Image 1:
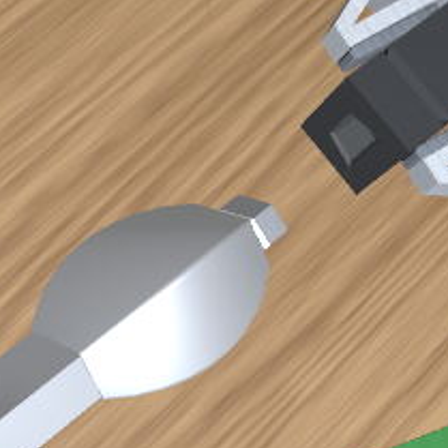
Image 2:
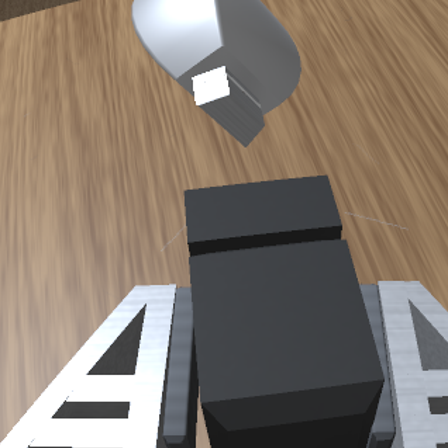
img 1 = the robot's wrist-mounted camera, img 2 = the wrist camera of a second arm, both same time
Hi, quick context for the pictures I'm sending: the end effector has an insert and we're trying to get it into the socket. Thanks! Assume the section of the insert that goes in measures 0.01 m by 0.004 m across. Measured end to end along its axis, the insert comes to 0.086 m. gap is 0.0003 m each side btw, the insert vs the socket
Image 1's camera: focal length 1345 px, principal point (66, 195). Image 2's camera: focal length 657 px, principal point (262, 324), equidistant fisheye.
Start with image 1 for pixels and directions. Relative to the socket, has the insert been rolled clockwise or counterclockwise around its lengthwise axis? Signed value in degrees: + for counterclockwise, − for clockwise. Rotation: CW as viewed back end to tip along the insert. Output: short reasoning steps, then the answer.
Across its tip, its midline runs from (255, 199) to (264, 221)
Matched to the socket, that would run from (251, 200) to (269, 221)
So it's rolled about 35° clockwise
Final answer: -35
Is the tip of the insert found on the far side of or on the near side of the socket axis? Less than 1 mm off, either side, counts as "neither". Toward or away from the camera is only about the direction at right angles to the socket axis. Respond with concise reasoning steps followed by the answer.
Image 1: tip at (260, 210), socket at (351, 138)
Image 2: tip at (234, 119), socket at (259, 253)
Let g be the gap along the axis, d the offset away from image 1's camera, and s the offset downward in image 1
s ≈ 0.3 mm
In image 1 it looks 15.7 mm out along the axis: 0.88 g + 0.48 d = 15.7
In image 2 it looks 16.7 mm out along the axis: 0.75 g - 0.66 d + 0.02 s = 16.7
Solving: g = 19.5 mm, d = -3.1 mm
Final answer: Near side
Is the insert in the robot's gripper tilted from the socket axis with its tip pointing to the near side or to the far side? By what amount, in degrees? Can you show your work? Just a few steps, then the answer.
Tip at (260, 210)
30 mm back along its center line: (96, 339)
If it were straight, that would be at (91, 338)
The difference has a component of 3.5 px to the near side
At about 1.99 px/mm, that's 3.5 / 1.99 = 1.8 mm
Its back end leans asin(1.8 / 30) = 3° that way, so its tip points to the far side
Final answer: Far side, 3°
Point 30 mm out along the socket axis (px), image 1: (195, 256)
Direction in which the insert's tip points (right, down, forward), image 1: [0.75, -0.55, 0.36]
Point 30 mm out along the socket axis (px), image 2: (232, 92)
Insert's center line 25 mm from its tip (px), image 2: (214, 16)
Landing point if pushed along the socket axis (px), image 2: (254, 234)
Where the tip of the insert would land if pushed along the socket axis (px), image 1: (361, 133)
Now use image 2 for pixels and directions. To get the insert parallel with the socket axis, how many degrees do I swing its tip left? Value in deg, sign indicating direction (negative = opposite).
1
